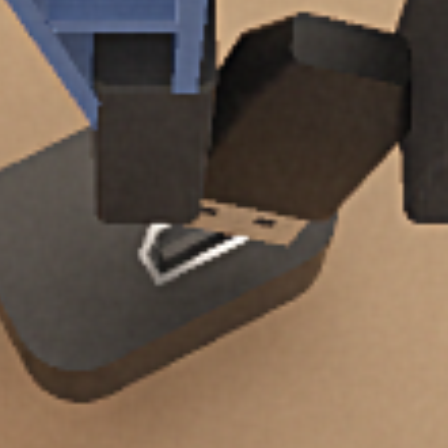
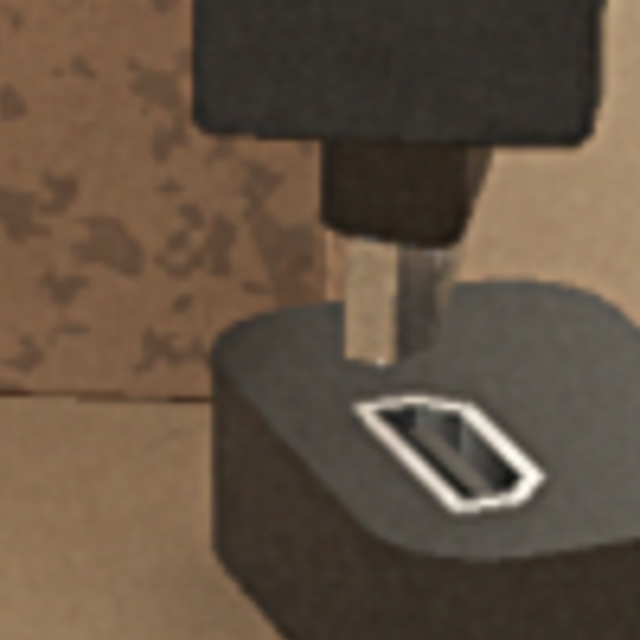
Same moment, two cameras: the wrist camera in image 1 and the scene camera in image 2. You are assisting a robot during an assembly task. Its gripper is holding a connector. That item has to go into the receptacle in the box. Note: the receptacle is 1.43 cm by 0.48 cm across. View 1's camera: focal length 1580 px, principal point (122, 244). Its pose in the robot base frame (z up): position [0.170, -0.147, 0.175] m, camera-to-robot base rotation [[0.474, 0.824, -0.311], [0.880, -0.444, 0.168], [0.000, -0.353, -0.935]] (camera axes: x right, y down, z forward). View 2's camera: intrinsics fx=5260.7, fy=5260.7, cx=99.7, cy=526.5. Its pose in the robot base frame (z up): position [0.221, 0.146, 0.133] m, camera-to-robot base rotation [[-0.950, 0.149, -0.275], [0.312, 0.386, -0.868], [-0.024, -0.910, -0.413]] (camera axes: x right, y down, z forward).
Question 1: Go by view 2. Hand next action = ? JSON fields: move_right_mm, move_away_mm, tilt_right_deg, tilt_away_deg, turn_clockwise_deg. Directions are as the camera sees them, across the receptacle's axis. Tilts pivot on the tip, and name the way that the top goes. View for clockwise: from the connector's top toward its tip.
{"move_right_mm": 2.4, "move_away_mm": 0.9, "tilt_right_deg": -2, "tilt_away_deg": 16, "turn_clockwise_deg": -33}
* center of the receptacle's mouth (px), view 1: (206, 229)
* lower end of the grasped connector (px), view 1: (223, 214)
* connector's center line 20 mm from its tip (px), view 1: (294, 123)
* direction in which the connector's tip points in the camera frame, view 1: [-0.27, 0.41, 0.87]
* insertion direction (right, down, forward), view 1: [0.00, 0.35, 0.94]
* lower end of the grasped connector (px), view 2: (411, 291)
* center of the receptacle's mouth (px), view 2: (454, 450)
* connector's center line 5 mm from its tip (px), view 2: (414, 220)
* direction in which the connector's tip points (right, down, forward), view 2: [0.00, 0.76, 0.65]
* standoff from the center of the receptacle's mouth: 10.1 mm
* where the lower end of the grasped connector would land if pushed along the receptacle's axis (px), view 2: (411, 456)
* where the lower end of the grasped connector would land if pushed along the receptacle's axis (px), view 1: (217, 248)

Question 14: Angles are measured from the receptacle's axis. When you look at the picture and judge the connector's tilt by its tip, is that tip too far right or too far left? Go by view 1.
The tip is too far left.
